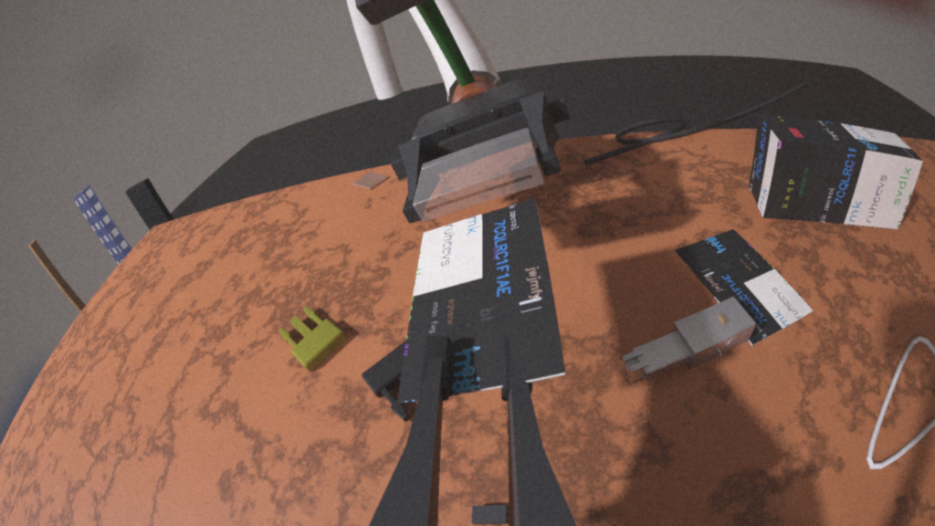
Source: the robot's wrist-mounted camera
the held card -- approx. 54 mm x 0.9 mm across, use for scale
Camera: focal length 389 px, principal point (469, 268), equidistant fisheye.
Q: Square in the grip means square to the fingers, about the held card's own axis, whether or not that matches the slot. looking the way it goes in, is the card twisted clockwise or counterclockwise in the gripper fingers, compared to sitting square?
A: counterclockwise
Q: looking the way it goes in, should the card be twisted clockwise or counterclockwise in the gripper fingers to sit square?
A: clockwise
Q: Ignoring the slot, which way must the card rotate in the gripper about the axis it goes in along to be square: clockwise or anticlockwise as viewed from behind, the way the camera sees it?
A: clockwise
